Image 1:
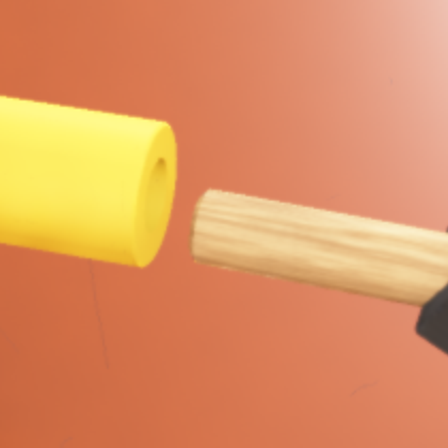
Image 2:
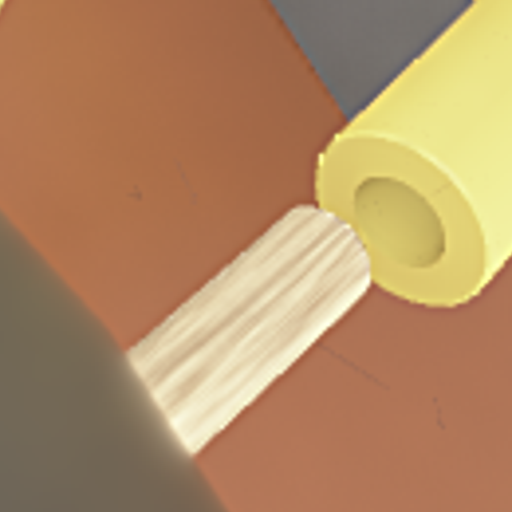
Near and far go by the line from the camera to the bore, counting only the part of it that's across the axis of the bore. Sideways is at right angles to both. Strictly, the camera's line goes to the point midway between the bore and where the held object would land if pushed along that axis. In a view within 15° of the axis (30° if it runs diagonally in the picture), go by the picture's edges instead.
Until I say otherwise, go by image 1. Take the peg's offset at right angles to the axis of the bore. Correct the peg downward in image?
No
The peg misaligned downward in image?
Yes
